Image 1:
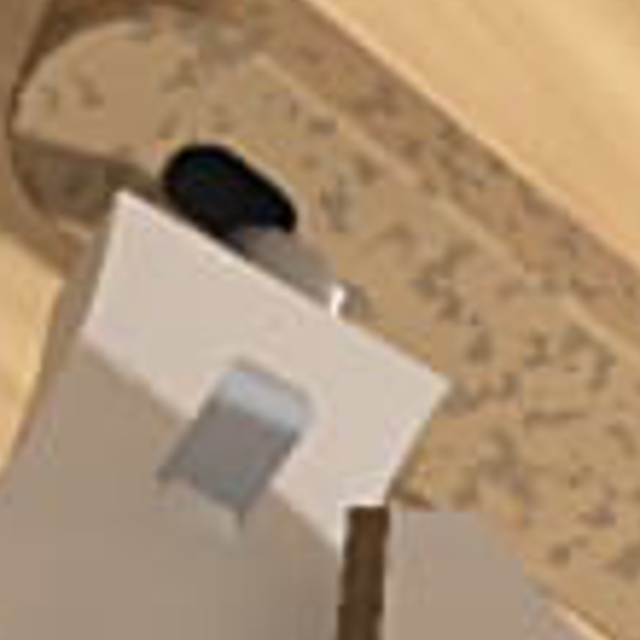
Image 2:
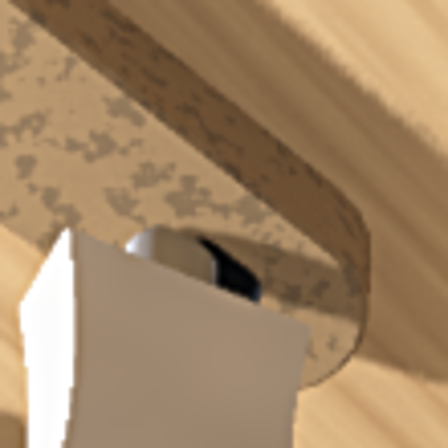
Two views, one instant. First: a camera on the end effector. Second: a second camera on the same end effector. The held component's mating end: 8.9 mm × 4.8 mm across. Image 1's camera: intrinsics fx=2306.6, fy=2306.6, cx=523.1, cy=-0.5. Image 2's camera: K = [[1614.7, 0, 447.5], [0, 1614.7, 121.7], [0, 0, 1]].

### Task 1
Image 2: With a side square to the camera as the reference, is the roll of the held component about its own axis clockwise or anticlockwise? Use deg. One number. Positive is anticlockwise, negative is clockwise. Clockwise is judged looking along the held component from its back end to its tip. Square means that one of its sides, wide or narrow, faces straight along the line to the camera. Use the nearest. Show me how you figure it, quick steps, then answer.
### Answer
Across its tip, its midline runs from (143, 232) to (200, 257)
Square to the camera, that would run from (139, 244) to (204, 246)
So it's rolled about 25° clockwise
Answer: -25
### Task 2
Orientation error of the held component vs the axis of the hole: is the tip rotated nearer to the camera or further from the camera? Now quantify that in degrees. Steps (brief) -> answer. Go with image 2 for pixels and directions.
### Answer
If it were straight, the held component would be seen about 31° from end-on
It's seen about 34° from end-on
Its back end leans 34 - 31 = 3° further from the camera, so its tip points nearer to the camera
Answer: Nearer, 3°
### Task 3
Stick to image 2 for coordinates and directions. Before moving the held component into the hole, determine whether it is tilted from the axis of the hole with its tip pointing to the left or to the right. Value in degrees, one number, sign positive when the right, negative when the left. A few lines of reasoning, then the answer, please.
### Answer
Tip at (172, 245)
20 mm back along its center line: (165, 380)
If it were straight, that would be at (137, 366)
The difference has a component of 30.5 px to the right
At about 12.15 px/mm, that's 30.5 / 12.15 = 2.5 mm
Its back end leans asin(2.5 / 20) = 7° that way, so its tip points to the left
Answer: -7
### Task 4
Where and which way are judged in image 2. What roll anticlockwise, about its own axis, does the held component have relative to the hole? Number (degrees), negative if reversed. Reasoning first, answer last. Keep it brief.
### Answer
Across its tip, its midline runs from (143, 232) to (200, 257)
Matched to the hole, that would run from (146, 228) to (197, 261)
So it's rolled about 12° anticlockwise
Answer: 12
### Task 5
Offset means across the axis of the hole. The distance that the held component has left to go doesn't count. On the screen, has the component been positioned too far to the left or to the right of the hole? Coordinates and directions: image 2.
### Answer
It has been positioned too far to the left.
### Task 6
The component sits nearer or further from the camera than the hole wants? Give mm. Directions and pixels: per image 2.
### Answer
Nearer, 2.9 mm.
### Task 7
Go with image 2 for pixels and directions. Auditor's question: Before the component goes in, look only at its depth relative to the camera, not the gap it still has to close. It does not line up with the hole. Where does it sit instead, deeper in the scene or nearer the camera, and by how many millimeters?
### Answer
Nearer the camera, 2.9 mm
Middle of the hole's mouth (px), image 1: (228, 199)
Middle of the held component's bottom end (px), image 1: (285, 257)
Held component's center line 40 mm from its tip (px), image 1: (134, 623)
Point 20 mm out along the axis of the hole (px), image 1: (193, 374)
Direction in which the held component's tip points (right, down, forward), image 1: [0.10, -0.36, 0.93]
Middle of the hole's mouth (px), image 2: (214, 277)
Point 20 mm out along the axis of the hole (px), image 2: (186, 401)
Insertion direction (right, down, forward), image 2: [-0.01, -0.44, 0.90]
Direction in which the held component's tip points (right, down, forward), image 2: [-0.12, -0.50, 0.86]
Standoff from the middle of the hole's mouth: 0.8 mm
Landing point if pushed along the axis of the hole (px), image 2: (173, 240)
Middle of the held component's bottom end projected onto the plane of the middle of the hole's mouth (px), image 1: (286, 251)
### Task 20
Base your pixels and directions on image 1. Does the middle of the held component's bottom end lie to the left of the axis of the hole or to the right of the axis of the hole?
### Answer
Right
